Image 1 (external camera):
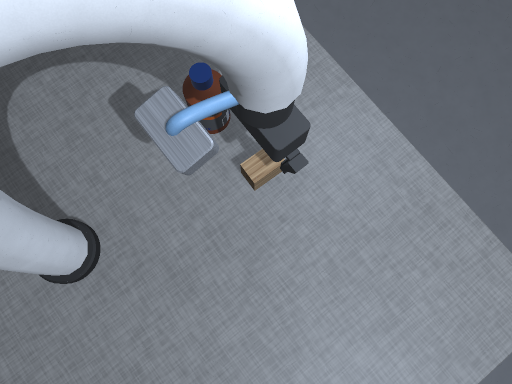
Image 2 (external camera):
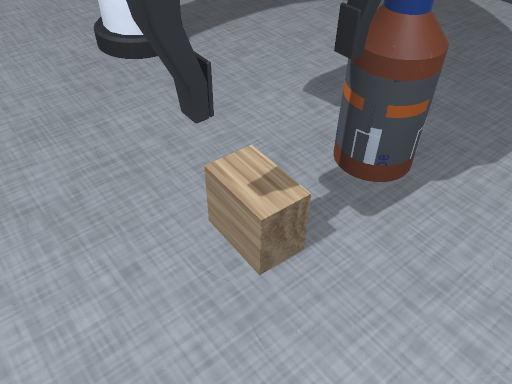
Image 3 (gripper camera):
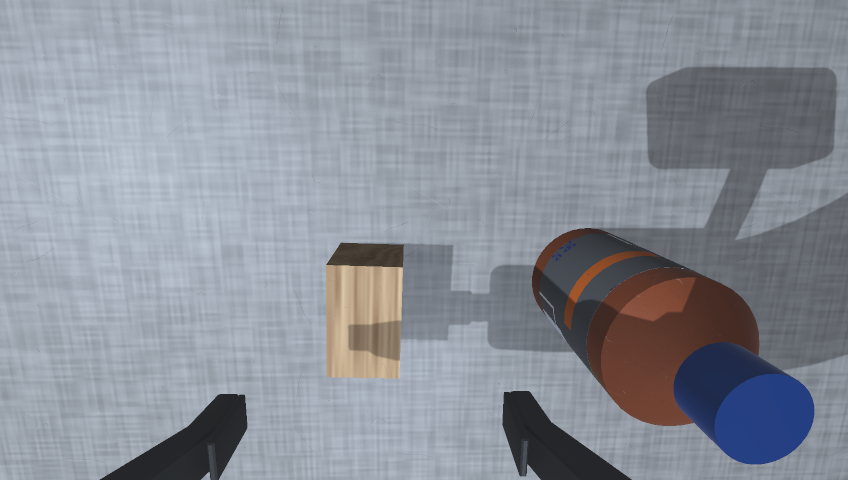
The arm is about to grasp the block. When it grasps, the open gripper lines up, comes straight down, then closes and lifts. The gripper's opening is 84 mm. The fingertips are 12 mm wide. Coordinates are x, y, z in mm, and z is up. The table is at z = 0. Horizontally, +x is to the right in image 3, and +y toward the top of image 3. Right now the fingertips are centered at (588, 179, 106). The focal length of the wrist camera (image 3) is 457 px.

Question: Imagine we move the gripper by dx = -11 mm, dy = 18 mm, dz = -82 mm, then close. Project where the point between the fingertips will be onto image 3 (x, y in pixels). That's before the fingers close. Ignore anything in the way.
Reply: (363, 281)

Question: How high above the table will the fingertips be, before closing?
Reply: 23 mm

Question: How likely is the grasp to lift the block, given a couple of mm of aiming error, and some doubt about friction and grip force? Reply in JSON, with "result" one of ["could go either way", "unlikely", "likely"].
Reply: {"result": "likely"}

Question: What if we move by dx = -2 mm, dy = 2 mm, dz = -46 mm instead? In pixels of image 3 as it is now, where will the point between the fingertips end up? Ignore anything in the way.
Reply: (378, 343)

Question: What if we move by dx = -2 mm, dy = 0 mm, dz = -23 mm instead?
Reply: (374, 374)

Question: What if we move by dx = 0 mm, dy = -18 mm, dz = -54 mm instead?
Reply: (384, 377)

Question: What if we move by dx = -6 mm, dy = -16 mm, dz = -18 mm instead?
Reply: (363, 421)

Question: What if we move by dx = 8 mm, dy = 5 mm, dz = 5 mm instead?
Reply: (398, 403)
